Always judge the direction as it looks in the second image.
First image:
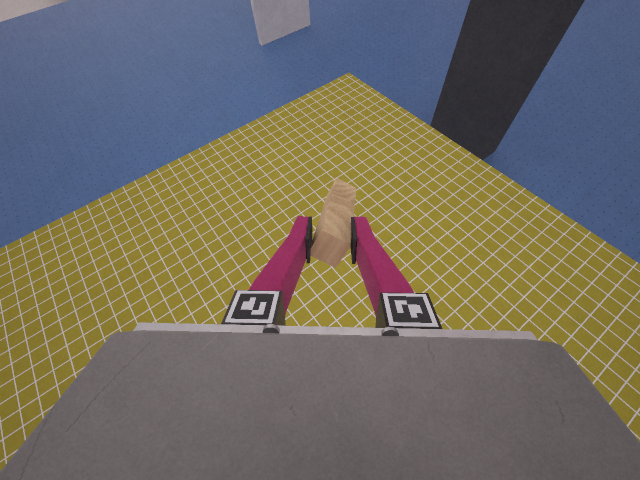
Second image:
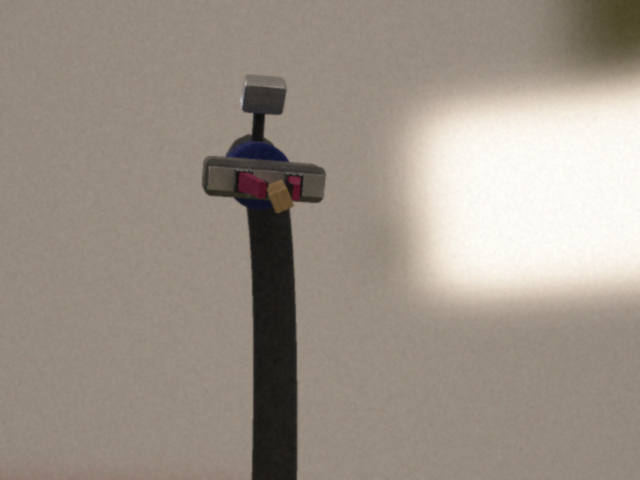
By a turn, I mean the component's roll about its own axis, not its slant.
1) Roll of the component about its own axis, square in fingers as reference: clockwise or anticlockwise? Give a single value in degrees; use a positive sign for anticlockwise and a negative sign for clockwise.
27
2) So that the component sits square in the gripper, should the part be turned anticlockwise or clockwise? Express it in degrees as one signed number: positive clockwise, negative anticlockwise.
27
